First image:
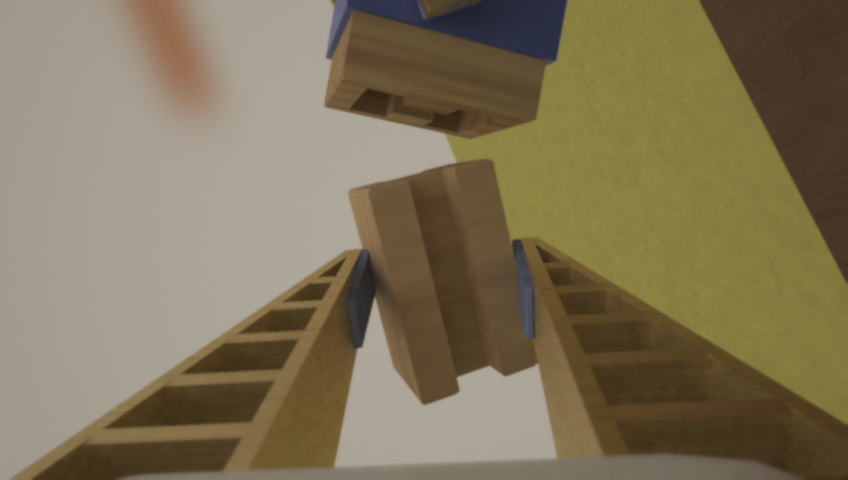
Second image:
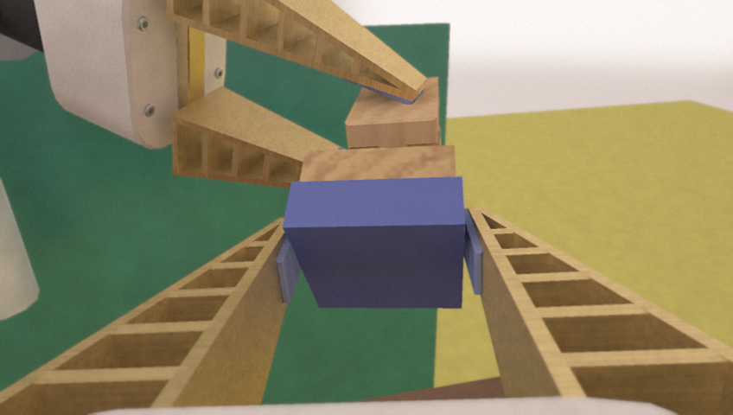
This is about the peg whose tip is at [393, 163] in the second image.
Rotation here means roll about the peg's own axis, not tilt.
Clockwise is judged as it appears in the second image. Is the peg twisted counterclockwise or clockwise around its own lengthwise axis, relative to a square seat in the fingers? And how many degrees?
20° counterclockwise
